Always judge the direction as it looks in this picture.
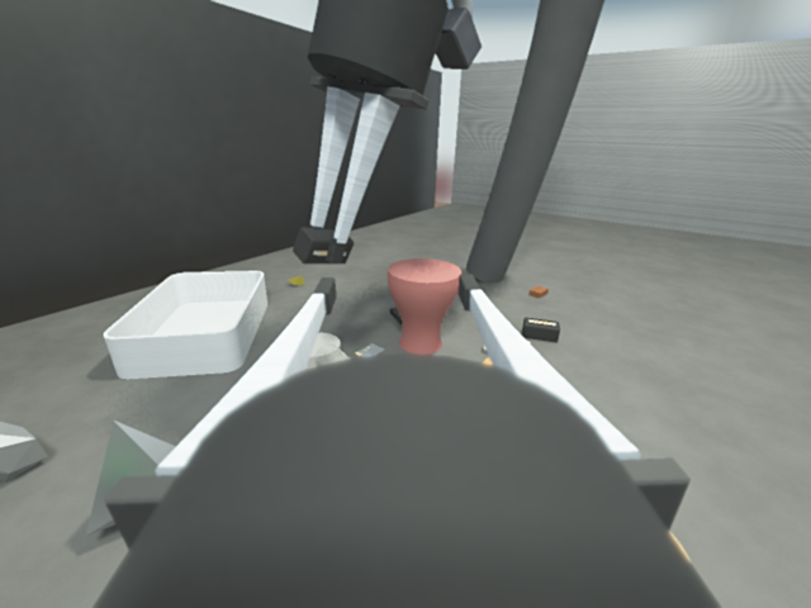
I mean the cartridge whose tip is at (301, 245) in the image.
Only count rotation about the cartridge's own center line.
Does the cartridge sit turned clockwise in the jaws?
yes
